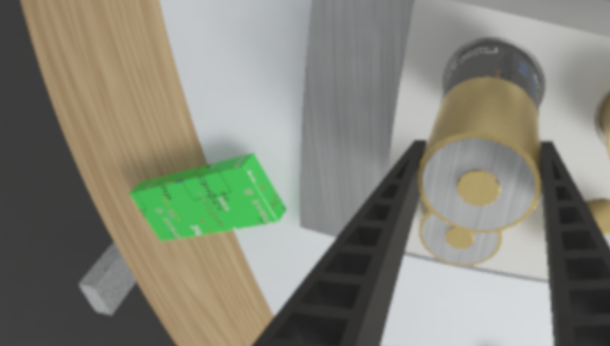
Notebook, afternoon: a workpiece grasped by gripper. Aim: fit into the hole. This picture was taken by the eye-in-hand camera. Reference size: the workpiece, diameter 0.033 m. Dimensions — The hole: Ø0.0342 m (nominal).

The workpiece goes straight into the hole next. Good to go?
Yes. It's lined up and straight, so slide it straight in.
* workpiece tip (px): (493, 88)
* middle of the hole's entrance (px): (493, 85)
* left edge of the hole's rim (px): (448, 78)
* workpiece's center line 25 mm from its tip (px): (488, 121)
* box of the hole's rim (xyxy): [447, 42, 539, 125]
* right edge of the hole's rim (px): (539, 92)
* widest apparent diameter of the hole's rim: 93 px
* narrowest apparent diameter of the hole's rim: 83 px
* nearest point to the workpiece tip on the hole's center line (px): (493, 88)
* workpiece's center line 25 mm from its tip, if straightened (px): (488, 121)
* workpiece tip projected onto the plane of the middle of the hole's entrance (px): (493, 85)
